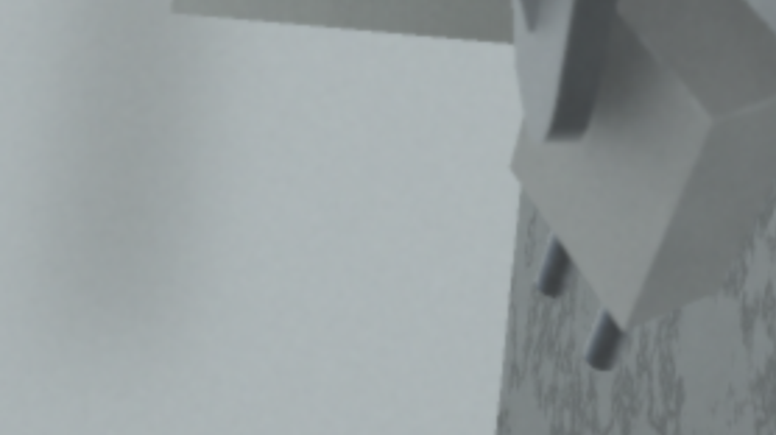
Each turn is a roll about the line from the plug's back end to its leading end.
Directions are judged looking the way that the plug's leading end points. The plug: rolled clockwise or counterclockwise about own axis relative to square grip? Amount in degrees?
Counterclockwise, 25 degrees

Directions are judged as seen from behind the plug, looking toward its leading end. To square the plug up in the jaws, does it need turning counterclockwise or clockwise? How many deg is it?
Clockwise, 25 degrees
